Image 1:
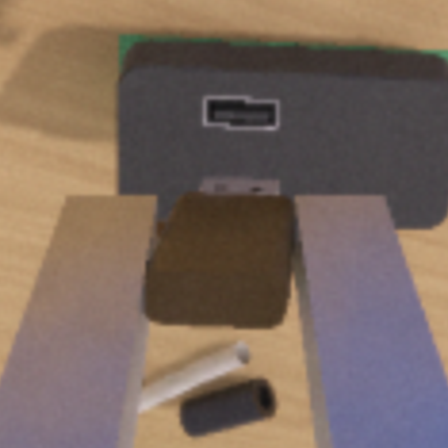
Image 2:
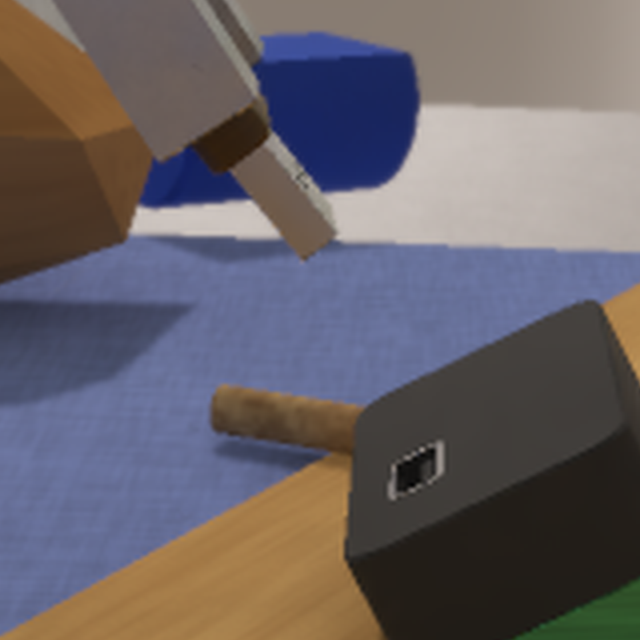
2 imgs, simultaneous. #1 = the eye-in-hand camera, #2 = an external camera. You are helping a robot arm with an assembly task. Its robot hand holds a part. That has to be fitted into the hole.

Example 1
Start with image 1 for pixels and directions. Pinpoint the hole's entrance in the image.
[242, 113]
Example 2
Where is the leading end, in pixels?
[241, 192]
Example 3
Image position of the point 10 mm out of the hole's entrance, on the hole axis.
[242, 137]
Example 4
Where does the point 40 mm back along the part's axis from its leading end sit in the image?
[217, 287]
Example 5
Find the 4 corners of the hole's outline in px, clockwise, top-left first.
[207, 98], [278, 101], [276, 127], [206, 124]
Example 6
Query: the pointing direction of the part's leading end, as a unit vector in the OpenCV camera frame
[0.06, -0.29, 0.96]
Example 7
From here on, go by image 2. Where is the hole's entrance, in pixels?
[416, 470]
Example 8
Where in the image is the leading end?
[318, 234]
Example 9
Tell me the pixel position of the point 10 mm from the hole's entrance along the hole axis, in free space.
[371, 383]
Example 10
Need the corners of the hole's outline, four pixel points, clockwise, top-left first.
[395, 464], [438, 444], [438, 476], [394, 497]
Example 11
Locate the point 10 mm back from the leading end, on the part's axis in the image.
[255, 155]
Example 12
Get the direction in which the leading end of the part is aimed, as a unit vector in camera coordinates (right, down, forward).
[0.60, 0.75, 0.29]
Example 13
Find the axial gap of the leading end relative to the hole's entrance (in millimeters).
26 mm
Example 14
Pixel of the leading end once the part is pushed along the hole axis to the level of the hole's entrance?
[435, 461]
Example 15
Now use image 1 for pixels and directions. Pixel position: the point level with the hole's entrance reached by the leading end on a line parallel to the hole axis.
[240, 124]
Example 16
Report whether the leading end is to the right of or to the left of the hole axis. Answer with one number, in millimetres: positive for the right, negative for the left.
0
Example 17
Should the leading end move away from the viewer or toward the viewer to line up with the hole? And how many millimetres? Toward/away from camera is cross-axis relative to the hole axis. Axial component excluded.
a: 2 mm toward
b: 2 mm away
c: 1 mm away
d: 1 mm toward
a
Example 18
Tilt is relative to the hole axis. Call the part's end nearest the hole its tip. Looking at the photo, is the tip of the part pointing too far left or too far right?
It's pointing too far right.
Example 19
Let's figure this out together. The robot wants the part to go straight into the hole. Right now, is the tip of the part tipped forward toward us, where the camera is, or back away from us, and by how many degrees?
Back away from us, 11 degrees.
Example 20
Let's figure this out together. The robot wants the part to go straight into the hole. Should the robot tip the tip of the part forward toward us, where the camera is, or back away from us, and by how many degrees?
Forward toward us, 11 degrees.
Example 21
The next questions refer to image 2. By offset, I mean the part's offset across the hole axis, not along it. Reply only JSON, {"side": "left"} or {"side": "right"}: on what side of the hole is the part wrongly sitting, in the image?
{"side": "right"}
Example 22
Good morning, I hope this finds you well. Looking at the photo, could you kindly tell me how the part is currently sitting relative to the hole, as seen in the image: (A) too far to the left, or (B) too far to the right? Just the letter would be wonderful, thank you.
B
